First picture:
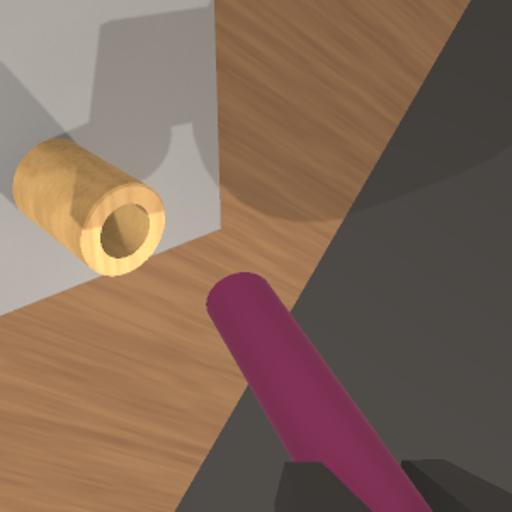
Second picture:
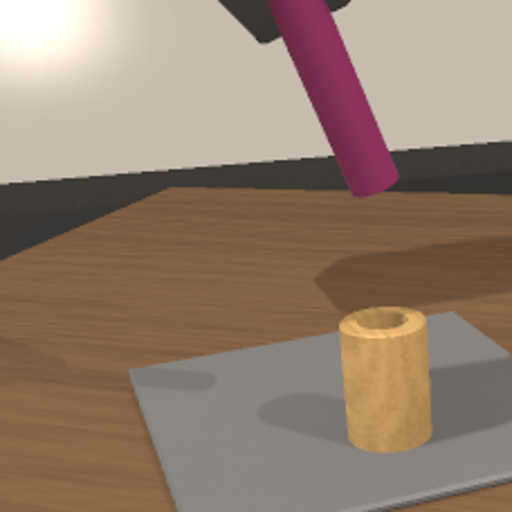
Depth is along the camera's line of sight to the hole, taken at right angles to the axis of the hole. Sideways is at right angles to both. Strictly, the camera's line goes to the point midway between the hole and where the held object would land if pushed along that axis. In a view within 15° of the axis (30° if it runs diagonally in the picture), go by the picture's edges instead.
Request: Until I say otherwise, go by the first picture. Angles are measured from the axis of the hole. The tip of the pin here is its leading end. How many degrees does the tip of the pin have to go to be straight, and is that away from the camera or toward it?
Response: 13°, toward the camera
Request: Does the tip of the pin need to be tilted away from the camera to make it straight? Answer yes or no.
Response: no
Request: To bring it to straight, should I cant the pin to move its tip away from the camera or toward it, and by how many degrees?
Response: Tip toward the camera, 13°
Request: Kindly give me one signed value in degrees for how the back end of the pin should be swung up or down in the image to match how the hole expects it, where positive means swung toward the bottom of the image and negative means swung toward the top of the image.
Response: -17°
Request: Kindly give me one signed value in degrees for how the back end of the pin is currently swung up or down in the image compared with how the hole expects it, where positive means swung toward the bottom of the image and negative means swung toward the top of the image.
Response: +17°
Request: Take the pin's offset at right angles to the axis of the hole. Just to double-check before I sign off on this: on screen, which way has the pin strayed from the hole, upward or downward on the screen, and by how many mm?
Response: Upward, 1.0 mm
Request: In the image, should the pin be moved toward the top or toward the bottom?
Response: Bottom
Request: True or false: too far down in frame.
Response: False
